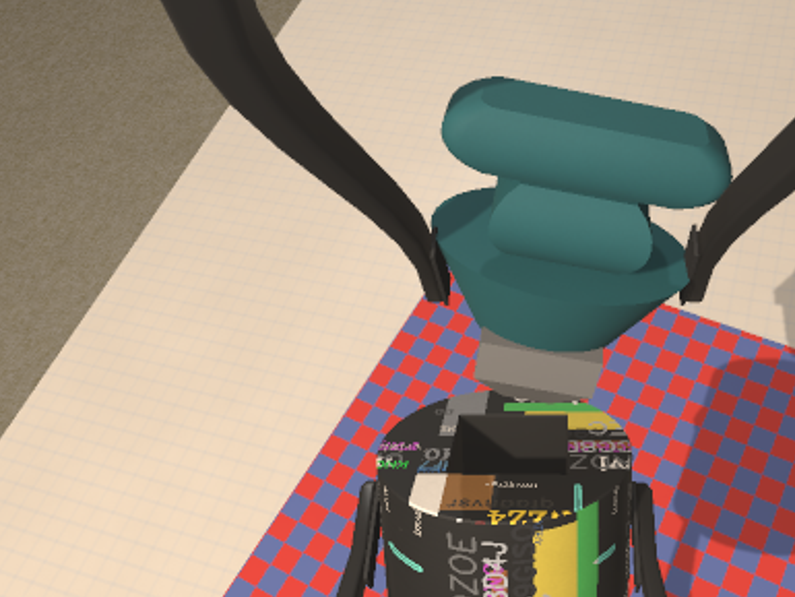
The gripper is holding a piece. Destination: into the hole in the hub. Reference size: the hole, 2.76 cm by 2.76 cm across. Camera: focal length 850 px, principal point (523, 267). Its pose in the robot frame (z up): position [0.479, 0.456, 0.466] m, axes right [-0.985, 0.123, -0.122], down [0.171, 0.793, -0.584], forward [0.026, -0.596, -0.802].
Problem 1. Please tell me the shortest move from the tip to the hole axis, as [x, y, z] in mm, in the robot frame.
[4.6, 4.9, 4.3]
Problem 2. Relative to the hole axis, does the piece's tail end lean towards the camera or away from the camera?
towards
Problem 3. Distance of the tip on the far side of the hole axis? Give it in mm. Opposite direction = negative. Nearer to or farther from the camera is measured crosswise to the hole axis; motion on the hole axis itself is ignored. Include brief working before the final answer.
Tip at (527, 382), hole at (510, 442)
Gap along the axis ≈ 12.8 mm
Pushed straight in, it lands at (528, 428)
Its miss has a component of 13.2 px away from the camera
Scale that way ≈ 2.03 px/mm
Offset = 13.2 / 2.03 = 6.5 mm
=> +6.5
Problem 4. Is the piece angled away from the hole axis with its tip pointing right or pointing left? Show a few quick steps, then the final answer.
Tip at (527, 382)
50 mm back along its center line: (568, 218)
If it were straight, that would be at (523, 185)
The difference has a component of 41.7 px right
At about 4.52 px/mm, that's 41.7 / 4.52 = 9.2 mm
Its tail end leans asin(9.2 / 50) = 11° that way, so its tip points left
=> left
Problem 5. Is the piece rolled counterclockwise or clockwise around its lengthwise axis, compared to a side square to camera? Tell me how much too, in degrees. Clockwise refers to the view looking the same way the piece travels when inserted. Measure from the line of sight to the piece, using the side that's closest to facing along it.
counterclockwise, 6 degrees
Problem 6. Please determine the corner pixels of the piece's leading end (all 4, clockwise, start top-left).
(506, 362), (551, 370), (549, 403), (502, 395)
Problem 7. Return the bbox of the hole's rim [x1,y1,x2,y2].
[447, 414, 566, 473]
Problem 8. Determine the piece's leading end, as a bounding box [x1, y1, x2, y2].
[502, 362, 551, 403]
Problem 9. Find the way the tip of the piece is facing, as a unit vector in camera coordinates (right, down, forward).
[-0.17, 0.78, 0.60]
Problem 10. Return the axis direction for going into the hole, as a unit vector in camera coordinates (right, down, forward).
[0.02, 0.95, 0.32]
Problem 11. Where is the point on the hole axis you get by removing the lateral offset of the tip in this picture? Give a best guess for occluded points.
(509, 395)
